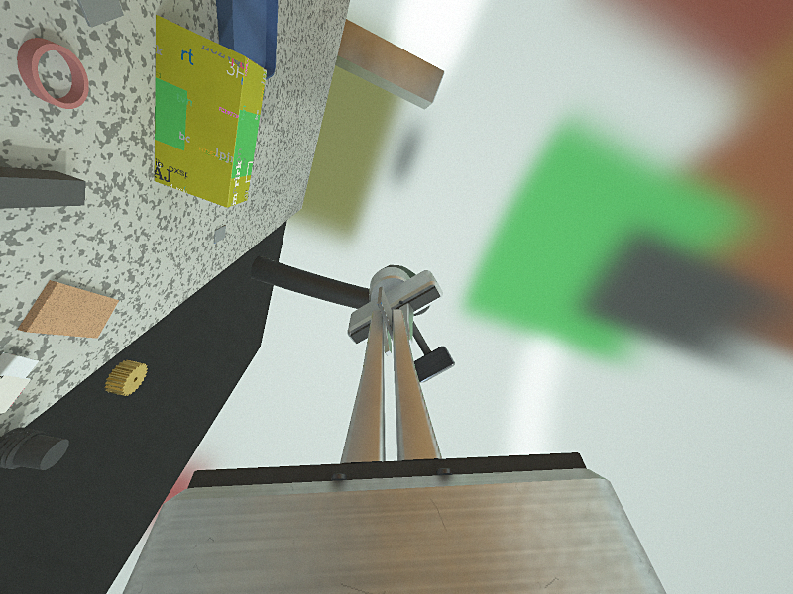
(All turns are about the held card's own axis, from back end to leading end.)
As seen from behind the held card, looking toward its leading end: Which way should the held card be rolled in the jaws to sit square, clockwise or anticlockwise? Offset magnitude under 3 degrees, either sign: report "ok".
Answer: Clockwise
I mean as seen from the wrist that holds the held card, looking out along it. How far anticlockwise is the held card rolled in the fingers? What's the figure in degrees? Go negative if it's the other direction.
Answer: 18.8
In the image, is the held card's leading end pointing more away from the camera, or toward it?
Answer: Away
